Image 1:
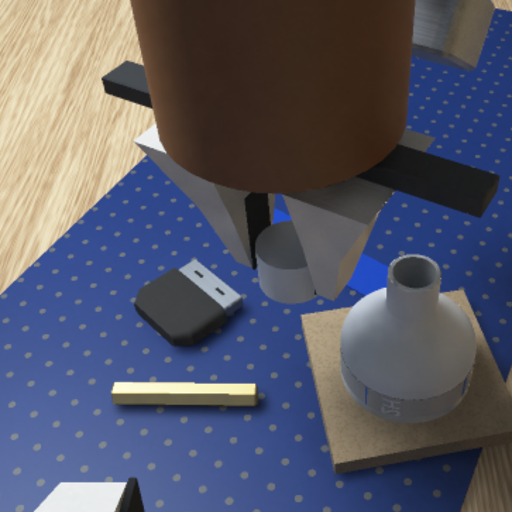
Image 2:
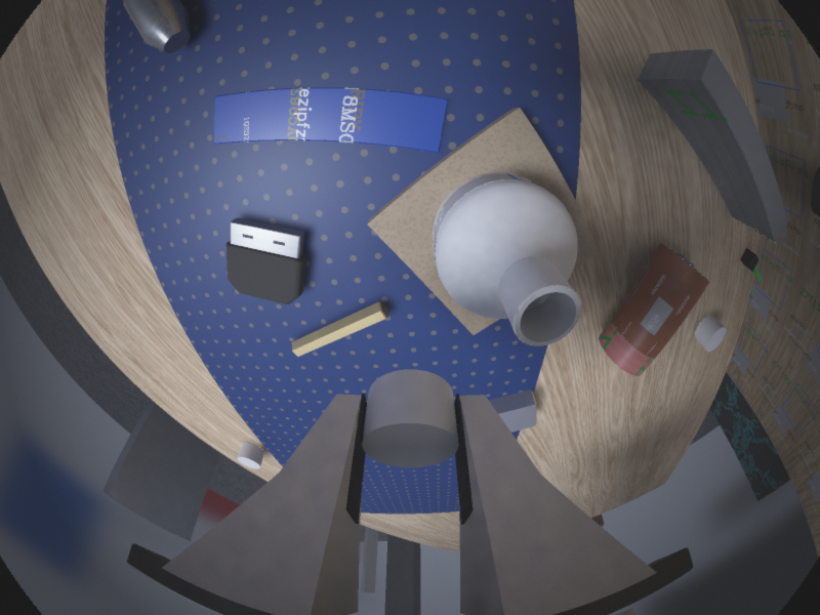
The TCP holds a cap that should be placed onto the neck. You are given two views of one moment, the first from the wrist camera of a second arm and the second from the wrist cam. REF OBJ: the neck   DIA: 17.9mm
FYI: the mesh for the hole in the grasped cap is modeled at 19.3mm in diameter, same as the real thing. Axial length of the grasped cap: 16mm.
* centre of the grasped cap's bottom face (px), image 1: x=293, y=278
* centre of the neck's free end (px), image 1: x=414, y=272
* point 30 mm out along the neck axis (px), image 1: x=421, y=203
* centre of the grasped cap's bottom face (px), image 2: x=410, y=397
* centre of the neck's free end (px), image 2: x=548, y=318
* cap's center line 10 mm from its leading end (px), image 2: x=410, y=428
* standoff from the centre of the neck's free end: 2.6 mm
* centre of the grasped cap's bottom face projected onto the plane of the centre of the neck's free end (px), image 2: x=410, y=389
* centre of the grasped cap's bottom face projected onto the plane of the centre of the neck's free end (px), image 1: x=293, y=284

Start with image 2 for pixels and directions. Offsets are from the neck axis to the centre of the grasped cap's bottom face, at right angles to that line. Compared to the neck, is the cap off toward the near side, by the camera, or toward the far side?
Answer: Toward the far side, 13.4 mm.

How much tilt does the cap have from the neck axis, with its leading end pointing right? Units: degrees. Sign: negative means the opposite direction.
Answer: 0

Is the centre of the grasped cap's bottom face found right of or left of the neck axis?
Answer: left

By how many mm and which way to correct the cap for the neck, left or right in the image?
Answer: 38.1 mm right
